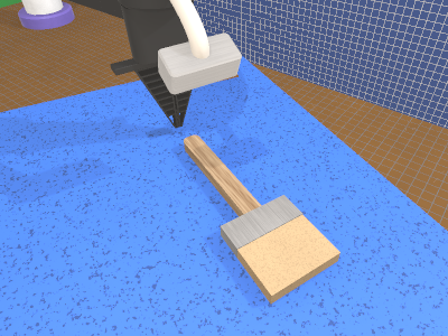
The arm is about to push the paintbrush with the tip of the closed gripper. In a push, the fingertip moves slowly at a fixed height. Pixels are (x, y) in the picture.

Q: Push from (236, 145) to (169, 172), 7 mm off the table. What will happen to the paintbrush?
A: It slides, and turns counterclockwise by about 25° (seen from above).
